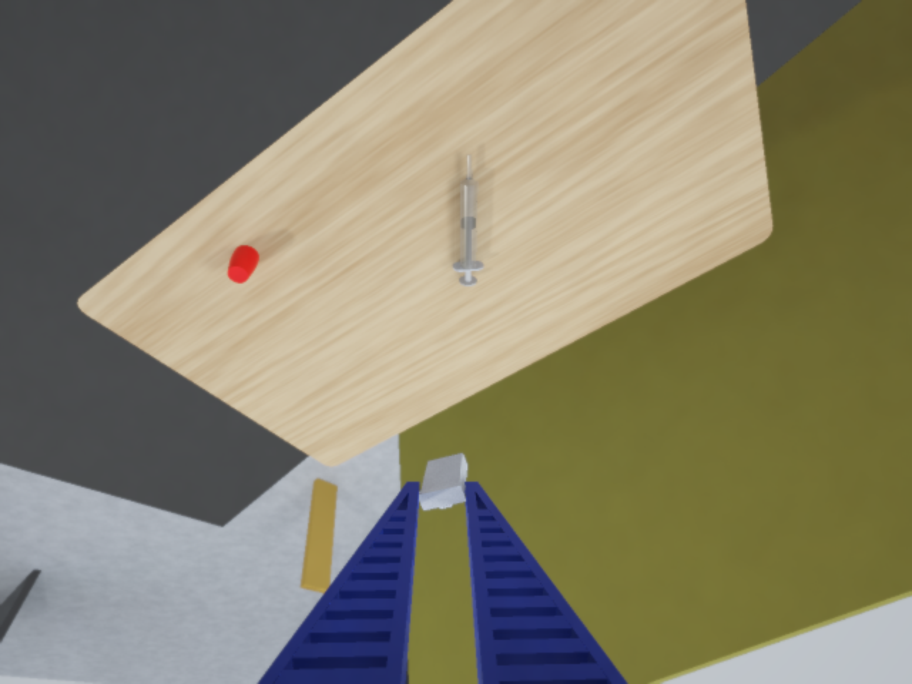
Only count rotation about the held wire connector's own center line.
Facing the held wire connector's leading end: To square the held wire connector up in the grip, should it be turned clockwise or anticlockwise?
anticlockwise
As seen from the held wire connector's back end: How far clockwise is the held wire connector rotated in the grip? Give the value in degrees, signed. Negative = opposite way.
-19
